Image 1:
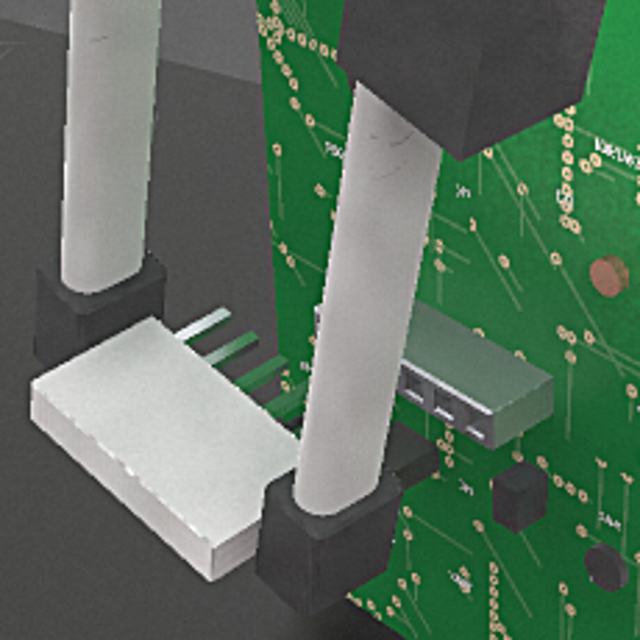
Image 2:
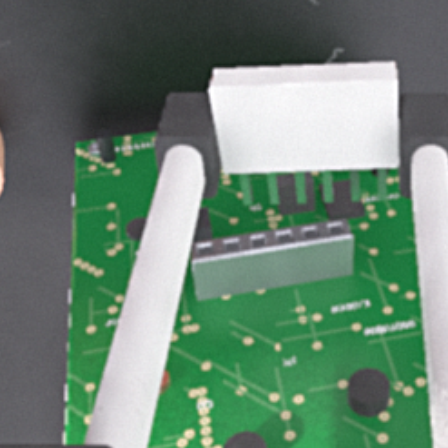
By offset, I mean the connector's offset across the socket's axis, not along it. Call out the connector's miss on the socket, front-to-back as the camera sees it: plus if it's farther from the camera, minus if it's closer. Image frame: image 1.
+6.3 mm
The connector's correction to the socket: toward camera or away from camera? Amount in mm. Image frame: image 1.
Toward camera, 6.3 mm.
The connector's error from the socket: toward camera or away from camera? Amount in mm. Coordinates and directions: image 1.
Away from camera, 6.3 mm.
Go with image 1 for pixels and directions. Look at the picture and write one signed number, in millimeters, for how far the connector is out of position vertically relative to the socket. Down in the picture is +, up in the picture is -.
-6.1 mm
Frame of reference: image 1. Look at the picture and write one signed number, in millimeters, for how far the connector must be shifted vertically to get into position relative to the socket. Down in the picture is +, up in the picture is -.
+6.1 mm
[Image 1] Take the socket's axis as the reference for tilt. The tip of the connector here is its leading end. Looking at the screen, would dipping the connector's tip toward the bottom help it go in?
Yes
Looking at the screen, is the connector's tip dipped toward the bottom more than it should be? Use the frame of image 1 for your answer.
No
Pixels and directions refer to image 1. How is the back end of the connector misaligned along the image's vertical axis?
Tilted down
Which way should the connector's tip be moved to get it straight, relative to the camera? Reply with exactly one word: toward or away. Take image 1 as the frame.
toward
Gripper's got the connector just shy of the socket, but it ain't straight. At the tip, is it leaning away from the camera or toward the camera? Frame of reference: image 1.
Away
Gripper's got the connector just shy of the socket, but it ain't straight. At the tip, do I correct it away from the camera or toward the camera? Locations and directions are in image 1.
Toward
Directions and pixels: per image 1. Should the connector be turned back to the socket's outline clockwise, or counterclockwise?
counterclockwise
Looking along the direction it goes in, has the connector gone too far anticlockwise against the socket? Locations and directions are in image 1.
No
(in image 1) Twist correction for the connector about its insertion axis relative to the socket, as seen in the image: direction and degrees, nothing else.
counterclockwise 13°
